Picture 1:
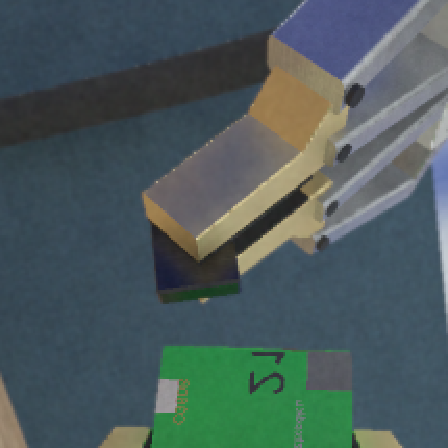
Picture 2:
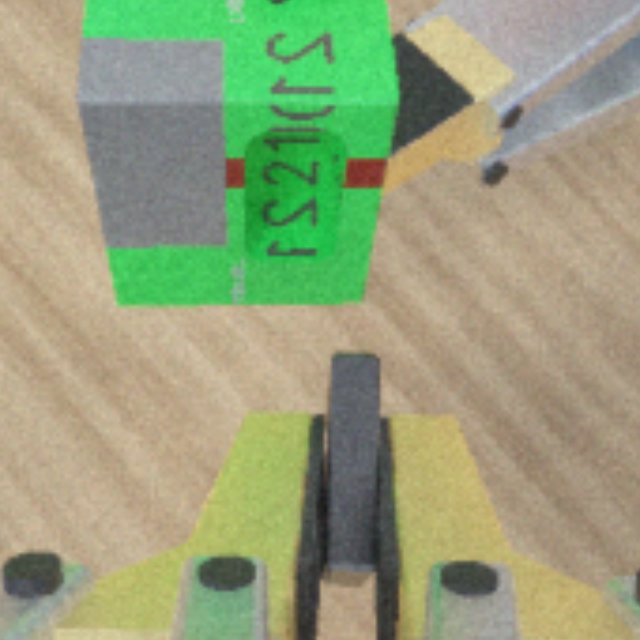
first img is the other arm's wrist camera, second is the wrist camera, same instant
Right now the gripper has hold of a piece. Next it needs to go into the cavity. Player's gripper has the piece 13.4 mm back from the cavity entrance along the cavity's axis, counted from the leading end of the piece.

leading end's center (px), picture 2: (351, 373)
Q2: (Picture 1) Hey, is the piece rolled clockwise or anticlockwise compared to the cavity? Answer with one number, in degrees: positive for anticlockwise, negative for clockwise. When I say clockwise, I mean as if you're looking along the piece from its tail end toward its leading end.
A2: 2
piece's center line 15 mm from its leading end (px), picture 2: (349, 500)
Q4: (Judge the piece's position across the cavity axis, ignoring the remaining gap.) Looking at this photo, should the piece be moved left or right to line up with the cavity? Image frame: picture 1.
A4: It should be moved right.
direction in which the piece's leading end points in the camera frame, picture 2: [0.02, -0.94, 0.35]
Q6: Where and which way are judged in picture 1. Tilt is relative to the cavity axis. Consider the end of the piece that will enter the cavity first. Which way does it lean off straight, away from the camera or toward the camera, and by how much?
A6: Toward the camera, 6°
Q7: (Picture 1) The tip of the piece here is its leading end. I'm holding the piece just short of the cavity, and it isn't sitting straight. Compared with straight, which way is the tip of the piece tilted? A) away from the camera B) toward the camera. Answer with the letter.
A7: B
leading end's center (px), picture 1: (200, 294)
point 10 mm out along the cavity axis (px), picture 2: (296, 275)
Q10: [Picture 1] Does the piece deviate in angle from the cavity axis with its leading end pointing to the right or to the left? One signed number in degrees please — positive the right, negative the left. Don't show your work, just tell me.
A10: 12
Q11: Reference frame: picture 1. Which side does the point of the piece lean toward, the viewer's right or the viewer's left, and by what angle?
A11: The viewer's right, 12°
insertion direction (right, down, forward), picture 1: [-0.06, 0.93, -0.36]
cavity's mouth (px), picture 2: (293, 202)
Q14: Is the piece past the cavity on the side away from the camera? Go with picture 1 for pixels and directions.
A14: No
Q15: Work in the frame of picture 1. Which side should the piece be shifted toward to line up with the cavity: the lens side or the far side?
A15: the far side
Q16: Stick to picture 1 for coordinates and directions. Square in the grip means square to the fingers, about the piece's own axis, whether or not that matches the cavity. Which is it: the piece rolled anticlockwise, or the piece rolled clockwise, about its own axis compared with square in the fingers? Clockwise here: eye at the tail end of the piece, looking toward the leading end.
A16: clockwise
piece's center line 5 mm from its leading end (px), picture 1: (197, 275)
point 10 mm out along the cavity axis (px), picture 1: (273, 323)
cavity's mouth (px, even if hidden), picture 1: (271, 365)
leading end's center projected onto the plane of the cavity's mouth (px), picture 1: (194, 351)
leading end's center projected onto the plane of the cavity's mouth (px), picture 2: (344, 280)
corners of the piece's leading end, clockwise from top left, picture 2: (335, 351), (375, 352), (365, 393), (330, 392)
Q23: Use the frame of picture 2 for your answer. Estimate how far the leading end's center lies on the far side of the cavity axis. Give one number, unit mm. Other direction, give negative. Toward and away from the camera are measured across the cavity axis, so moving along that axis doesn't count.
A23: 17
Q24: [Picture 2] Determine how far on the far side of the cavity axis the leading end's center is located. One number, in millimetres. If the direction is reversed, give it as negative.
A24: 17
